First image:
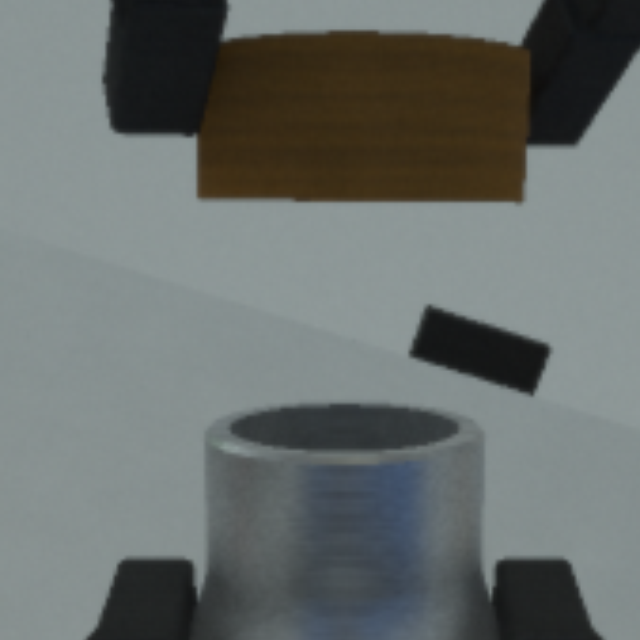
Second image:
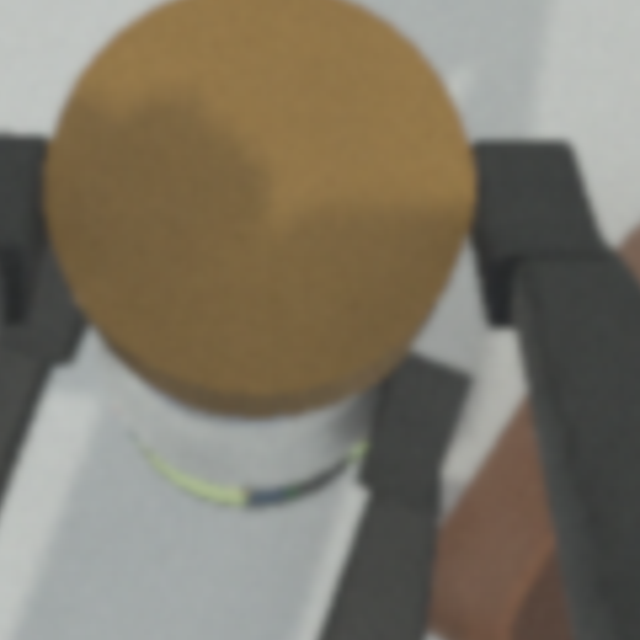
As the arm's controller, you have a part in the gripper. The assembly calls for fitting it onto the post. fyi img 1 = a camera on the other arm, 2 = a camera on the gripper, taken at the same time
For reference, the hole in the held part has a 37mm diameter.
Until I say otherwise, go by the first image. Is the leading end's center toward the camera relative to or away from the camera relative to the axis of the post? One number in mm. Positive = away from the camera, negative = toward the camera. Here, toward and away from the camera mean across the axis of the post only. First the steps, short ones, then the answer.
The first image: leading end at [360, 201], post at [344, 425]
The second image: leading end at [258, 222], post at [248, 270]
Let g be the gap along the axis, d the offset away from the first image's camera, and s the offset to the right in the first image
s ≈ 2.0 mm
In the first image it looks 27.3 mm out along the axis: 0.98 g + 0.2 d = 27.3
In the second image it looks 4.8 mm out along the axis: 0.23 g + 0.88 d - 0.41 s = 4.8
Solving: g = 28.0 mm, d = -0.9 mm
=> -0.9

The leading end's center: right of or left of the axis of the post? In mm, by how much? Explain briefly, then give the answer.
Leading end at [360, 201], post at [344, 425]
Gap along the axis ≈ 28.1 mm
Pushed straight on, it lands at [359, 427]
Its miss has a component of 15.3 px right
Scale that way ≈ 7.78 px/mm
Offset = 15.3 / 7.78 = 2.0 mm
=> 2.0 mm right

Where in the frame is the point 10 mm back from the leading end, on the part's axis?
[361, 115]

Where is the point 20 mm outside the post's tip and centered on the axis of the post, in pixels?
[344, 267]

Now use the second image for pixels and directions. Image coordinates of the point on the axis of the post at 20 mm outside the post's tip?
[245, 227]

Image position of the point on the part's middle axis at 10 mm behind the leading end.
[259, 195]

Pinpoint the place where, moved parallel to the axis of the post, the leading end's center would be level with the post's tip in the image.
[260, 284]
